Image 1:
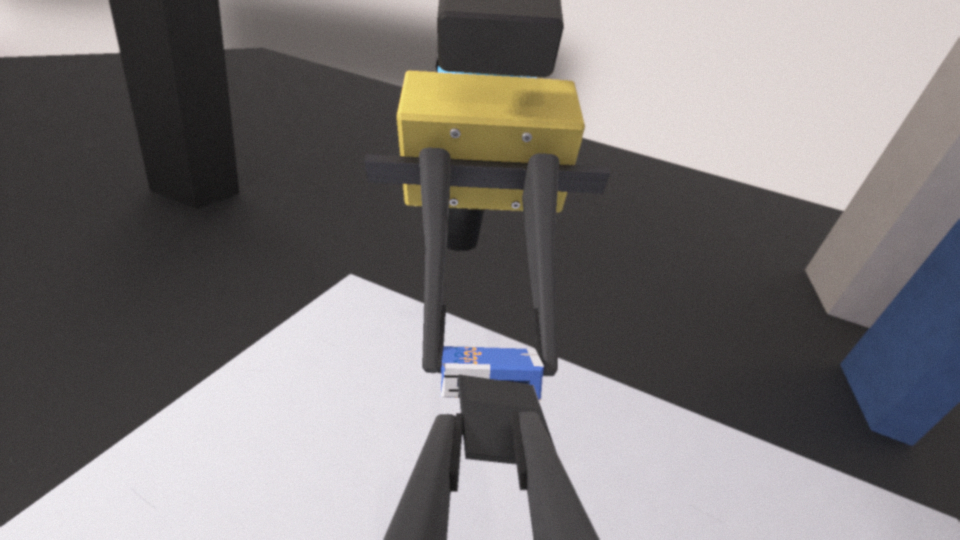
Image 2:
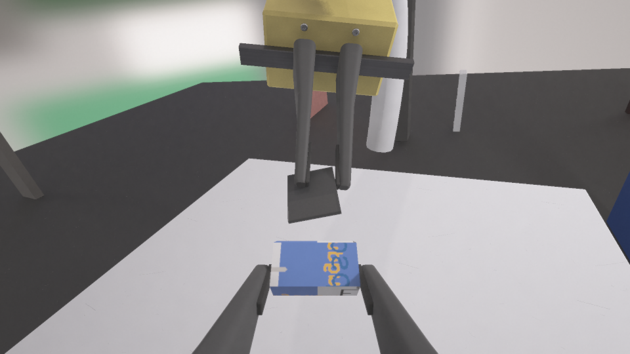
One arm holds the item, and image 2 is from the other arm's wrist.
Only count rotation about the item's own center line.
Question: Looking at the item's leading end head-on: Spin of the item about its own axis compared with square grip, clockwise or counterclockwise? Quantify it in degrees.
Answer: Counterclockwise, 16°
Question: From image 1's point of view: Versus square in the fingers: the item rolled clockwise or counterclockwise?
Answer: Clockwise
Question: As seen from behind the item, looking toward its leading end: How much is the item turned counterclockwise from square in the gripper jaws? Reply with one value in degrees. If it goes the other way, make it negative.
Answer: -16
